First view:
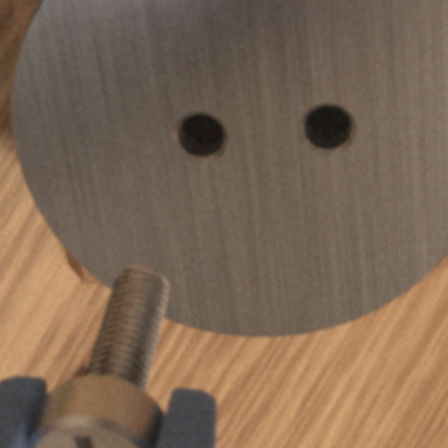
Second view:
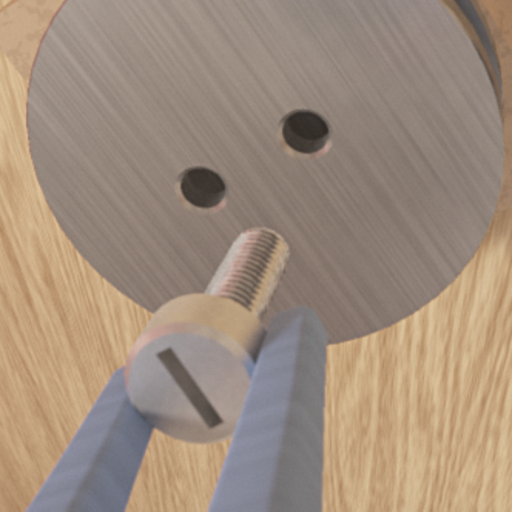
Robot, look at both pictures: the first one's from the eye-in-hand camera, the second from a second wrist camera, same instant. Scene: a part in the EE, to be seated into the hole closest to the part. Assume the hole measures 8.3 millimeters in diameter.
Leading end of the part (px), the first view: (142, 286)
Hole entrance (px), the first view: (200, 137)
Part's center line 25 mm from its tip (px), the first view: (104, 419)
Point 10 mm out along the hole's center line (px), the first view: (192, 162)
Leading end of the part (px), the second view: (262, 252)
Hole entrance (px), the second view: (304, 134)
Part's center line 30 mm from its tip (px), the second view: (196, 376)
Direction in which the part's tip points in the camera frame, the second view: [0.13, -0.31, 0.94]
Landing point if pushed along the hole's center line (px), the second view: (308, 115)
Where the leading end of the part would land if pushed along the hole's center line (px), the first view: (187, 152)
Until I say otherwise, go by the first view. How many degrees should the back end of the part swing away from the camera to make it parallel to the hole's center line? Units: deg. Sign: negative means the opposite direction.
-6
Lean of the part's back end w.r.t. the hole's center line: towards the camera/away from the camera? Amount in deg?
Away, 6 degrees
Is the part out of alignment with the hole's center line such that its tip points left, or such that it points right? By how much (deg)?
Left, 2 degrees
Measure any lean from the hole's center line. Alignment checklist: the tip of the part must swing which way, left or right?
right
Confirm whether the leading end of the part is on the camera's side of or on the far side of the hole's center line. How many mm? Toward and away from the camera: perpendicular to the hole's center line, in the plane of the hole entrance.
Far side, 3.5 mm
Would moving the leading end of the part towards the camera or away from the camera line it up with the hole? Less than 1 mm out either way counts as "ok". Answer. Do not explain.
Towards
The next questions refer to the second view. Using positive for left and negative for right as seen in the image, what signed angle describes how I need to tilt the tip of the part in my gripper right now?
5°
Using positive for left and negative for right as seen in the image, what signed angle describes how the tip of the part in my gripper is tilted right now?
-5°
